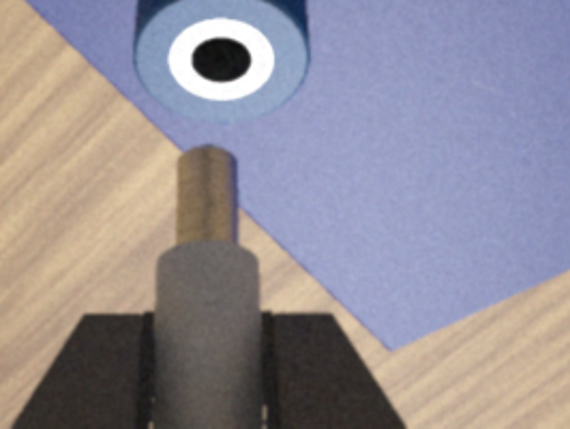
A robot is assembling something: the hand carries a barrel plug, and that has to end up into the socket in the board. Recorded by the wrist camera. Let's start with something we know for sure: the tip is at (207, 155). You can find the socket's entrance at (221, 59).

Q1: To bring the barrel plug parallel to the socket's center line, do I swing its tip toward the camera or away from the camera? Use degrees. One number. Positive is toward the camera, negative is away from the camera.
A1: -13
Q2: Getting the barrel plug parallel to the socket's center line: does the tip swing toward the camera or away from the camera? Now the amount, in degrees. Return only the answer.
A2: away, 13 deg
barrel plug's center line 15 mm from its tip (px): (207, 309)
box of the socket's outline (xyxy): [189, 35, 253, 84]
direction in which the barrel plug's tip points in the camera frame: [0.00, -0.74, 0.67]
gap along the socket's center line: 12.6 mm
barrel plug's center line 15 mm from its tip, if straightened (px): (204, 284)
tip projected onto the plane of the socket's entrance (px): (209, 64)
